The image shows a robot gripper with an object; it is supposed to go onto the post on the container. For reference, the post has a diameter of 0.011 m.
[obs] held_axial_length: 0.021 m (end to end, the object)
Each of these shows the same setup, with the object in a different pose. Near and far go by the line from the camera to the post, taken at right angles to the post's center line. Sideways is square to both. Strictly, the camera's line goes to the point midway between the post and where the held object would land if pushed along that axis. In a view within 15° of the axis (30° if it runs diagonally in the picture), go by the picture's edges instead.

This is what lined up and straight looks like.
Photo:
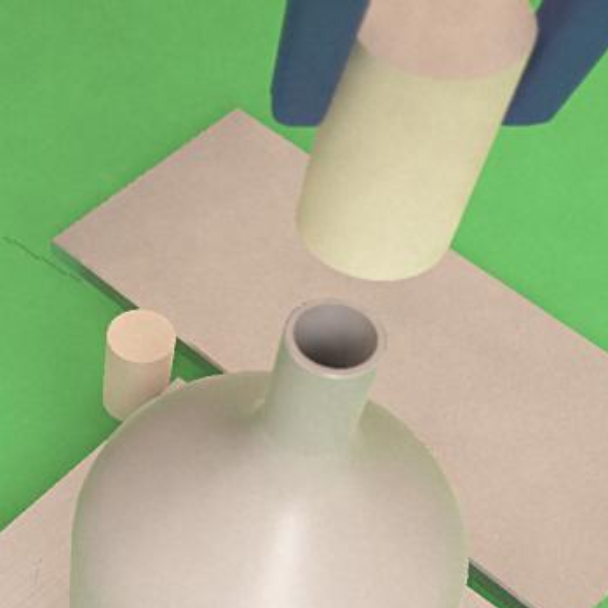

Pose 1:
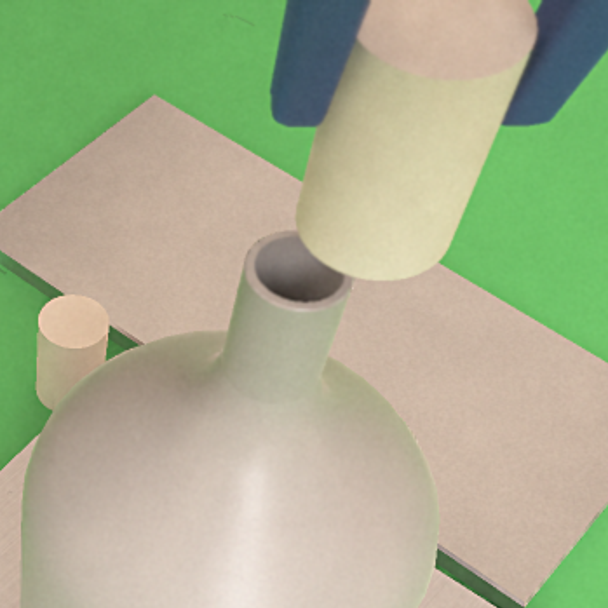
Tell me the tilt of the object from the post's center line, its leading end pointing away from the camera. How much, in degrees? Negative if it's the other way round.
2
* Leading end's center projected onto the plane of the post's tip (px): (355, 273)
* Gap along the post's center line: 6.2 mm

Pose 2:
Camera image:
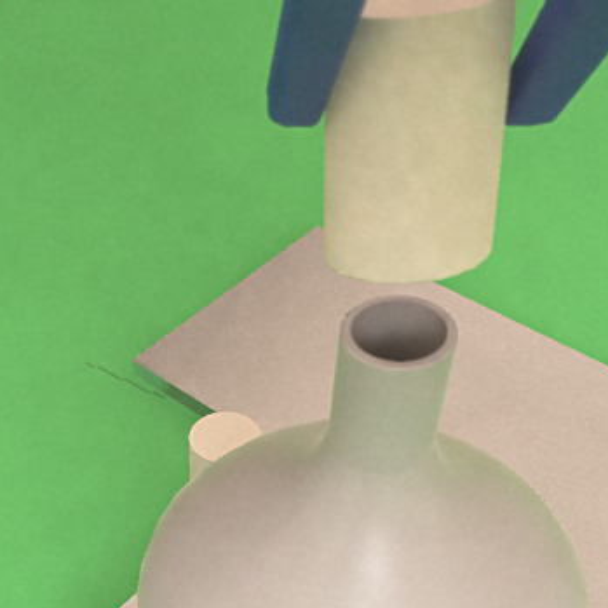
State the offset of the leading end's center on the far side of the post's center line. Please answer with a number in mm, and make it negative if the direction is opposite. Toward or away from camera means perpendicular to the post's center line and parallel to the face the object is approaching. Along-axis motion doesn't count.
1.4
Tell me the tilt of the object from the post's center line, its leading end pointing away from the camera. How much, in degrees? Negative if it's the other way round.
-14
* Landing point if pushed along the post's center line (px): (394, 320)
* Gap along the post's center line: 7.8 mm

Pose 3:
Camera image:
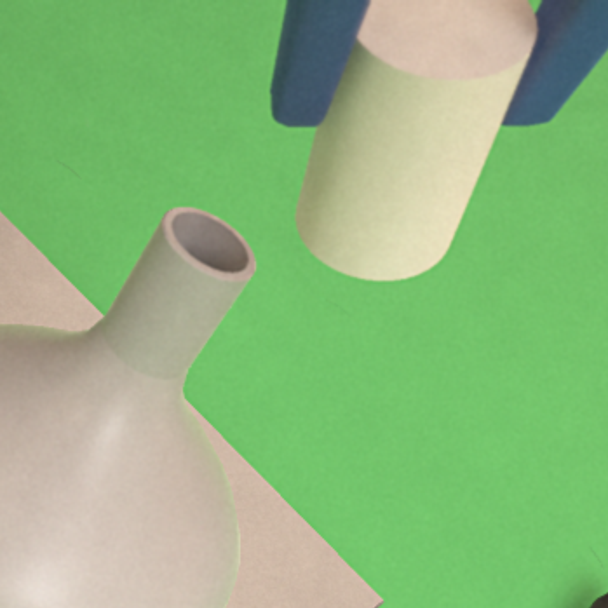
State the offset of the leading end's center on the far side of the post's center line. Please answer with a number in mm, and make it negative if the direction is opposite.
-1.1
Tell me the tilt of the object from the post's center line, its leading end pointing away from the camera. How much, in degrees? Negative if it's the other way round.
20
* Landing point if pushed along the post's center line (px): (304, 314)
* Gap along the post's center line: 11.4 mm

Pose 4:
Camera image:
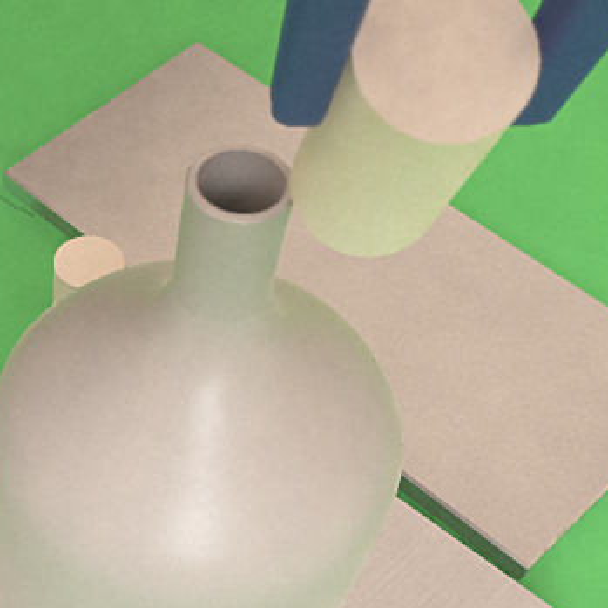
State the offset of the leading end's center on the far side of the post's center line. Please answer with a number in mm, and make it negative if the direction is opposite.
-0.4
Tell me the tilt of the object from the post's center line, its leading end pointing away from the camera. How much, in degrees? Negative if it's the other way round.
20
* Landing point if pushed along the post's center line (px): (358, 207)
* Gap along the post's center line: 2.7 mm

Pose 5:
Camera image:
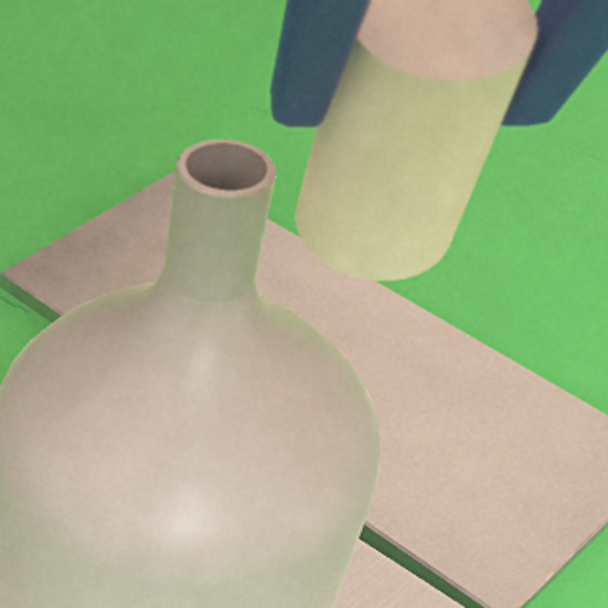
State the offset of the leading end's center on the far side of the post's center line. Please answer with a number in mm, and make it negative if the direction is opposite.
-17.8
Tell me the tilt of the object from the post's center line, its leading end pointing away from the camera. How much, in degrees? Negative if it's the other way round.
9
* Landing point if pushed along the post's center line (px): (353, 290)
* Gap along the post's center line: 7.6 mm

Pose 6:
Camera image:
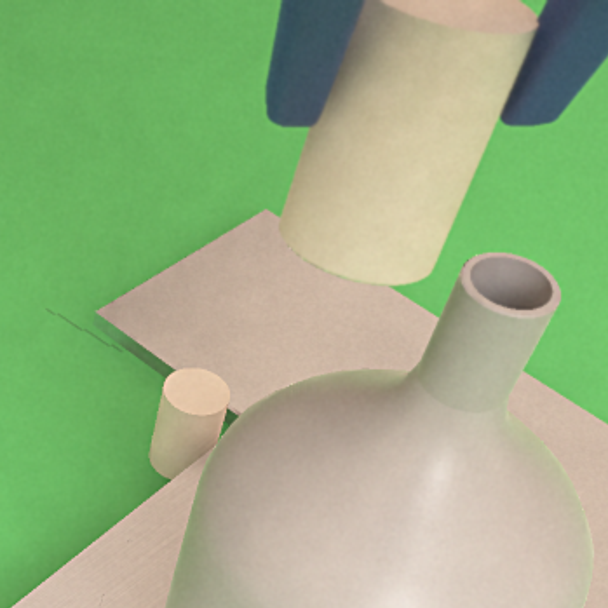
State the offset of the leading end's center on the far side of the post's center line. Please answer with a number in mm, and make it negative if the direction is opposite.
-22.0
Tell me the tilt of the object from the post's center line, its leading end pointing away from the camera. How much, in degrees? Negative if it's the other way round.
-10
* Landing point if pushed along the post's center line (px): (316, 354)
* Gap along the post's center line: 13.2 mm

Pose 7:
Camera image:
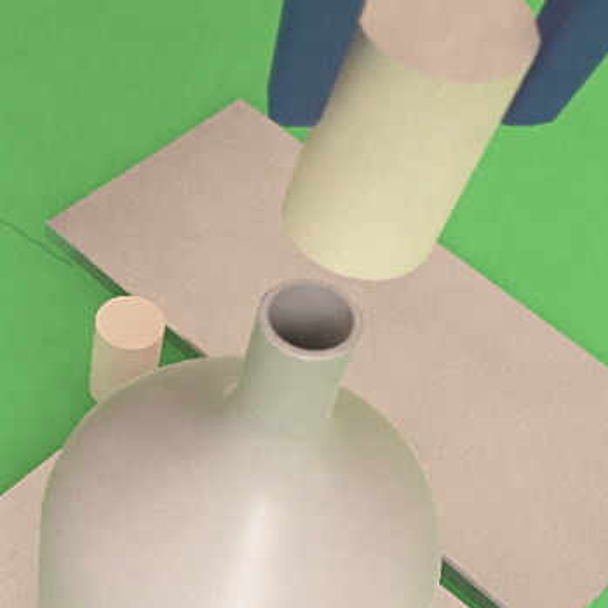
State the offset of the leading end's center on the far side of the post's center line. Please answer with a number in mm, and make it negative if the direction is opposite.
1.2
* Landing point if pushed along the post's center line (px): (325, 312)
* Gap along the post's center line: 12.3 mm
